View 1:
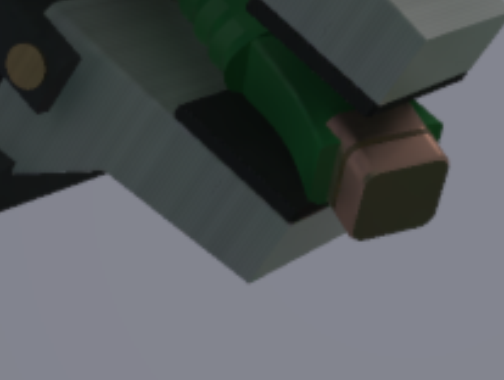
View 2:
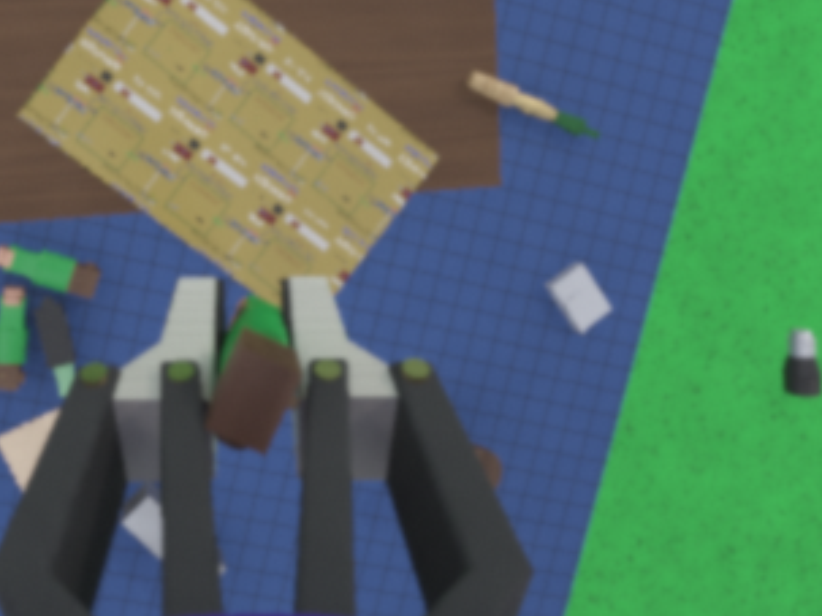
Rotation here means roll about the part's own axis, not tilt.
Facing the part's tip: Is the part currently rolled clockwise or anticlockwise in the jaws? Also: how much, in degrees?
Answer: anticlockwise, 26°
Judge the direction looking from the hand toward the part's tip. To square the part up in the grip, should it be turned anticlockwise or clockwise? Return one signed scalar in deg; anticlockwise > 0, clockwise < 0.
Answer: 26
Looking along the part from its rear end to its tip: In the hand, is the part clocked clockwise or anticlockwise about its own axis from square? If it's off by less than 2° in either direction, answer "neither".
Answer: clockwise
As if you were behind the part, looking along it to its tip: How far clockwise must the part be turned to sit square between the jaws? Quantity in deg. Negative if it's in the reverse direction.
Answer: -26
